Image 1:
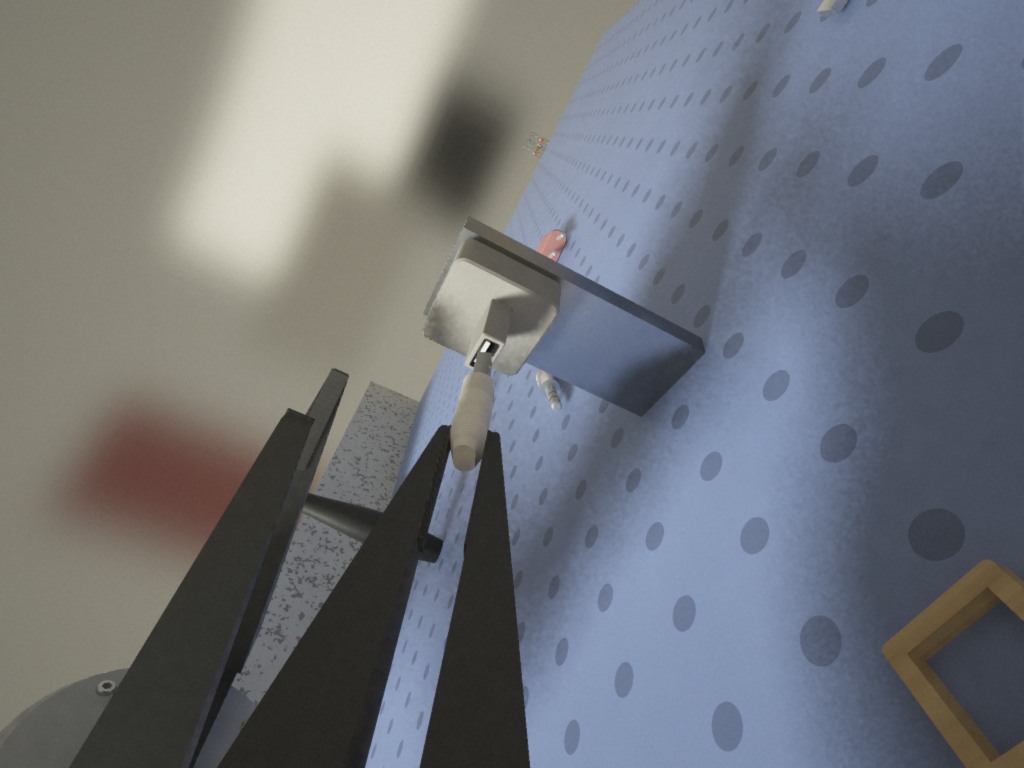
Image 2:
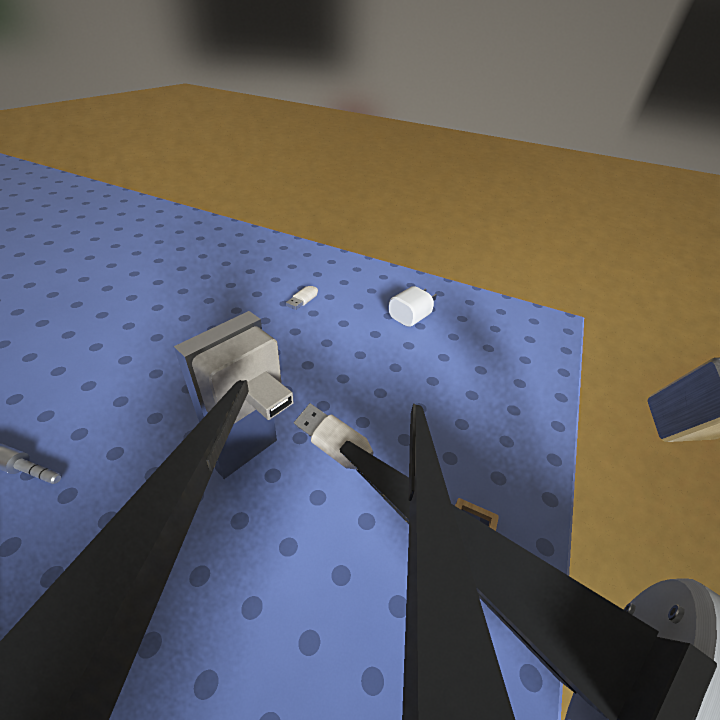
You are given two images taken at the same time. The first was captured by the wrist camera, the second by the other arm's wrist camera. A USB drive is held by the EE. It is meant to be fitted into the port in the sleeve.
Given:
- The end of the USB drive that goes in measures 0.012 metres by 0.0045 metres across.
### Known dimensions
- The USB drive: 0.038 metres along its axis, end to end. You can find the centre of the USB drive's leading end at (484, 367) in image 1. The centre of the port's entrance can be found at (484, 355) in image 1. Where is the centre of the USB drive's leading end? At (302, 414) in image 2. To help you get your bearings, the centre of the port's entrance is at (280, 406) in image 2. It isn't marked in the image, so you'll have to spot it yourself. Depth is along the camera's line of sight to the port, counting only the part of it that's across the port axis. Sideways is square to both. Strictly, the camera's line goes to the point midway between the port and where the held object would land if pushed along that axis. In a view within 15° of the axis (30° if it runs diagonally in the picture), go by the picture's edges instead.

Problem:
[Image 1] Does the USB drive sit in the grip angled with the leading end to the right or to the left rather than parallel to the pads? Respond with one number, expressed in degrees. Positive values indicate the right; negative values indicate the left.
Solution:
-1
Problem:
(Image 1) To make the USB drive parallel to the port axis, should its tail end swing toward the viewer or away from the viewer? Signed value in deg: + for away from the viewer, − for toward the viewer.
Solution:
+4
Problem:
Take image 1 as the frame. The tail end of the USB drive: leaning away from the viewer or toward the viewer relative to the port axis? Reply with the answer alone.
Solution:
toward
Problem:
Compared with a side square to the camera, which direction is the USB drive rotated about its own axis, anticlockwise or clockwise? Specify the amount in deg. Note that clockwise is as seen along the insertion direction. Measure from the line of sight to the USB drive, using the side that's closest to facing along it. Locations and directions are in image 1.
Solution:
anticlockwise, 7°
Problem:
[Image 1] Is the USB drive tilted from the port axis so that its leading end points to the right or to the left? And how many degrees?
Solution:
left, 1°
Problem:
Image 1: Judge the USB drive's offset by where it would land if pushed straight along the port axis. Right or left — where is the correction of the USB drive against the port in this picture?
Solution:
Left
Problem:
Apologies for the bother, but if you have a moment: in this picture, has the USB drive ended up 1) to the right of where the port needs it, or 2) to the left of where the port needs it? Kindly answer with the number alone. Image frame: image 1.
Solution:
1
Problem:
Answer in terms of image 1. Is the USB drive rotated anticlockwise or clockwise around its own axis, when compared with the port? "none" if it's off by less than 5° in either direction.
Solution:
anticlockwise
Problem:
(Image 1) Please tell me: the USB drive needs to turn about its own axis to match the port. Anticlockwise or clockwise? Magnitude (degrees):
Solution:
clockwise, 22°
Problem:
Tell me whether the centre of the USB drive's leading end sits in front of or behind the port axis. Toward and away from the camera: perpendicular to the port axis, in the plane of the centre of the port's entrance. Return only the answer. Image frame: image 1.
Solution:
in front
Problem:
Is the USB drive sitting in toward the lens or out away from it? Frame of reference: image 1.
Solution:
in
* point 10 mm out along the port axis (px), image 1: (479, 375)
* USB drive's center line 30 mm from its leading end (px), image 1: (469, 435)
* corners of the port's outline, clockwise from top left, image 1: (485, 338), (499, 345), (483, 370), (469, 364)
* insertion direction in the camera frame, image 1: [0.12, -0.65, 0.75]
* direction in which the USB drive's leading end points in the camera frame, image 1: [0.09, -0.61, 0.79]
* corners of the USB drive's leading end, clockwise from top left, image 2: (309, 402), (312, 406), (296, 426), (292, 422)
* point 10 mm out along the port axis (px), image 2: (294, 418)
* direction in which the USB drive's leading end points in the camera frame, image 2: [-0.78, -0.46, 0.43]
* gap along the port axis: 10.9 mm
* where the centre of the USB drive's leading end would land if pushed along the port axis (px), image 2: (287, 401)
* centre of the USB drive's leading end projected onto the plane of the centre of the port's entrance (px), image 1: (489, 346)
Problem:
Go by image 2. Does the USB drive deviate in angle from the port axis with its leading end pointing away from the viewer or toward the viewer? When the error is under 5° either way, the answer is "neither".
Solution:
neither
